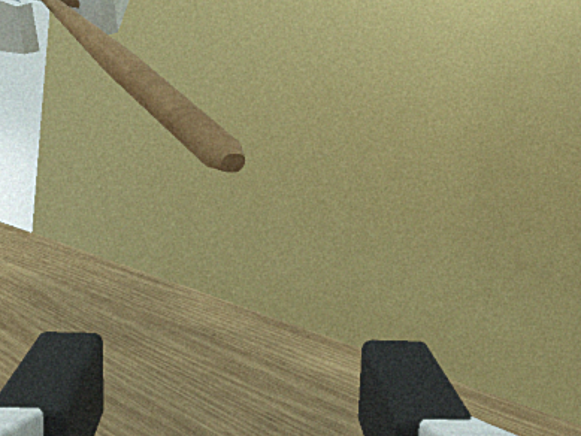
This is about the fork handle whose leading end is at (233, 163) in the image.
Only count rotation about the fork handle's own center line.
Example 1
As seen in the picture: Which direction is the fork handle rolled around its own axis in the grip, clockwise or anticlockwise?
Clockwise

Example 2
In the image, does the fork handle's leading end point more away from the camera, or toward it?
Toward

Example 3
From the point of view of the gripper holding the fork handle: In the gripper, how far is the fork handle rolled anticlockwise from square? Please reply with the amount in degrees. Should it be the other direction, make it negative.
22.6

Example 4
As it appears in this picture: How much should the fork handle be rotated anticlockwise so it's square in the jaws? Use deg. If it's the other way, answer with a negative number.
22.6
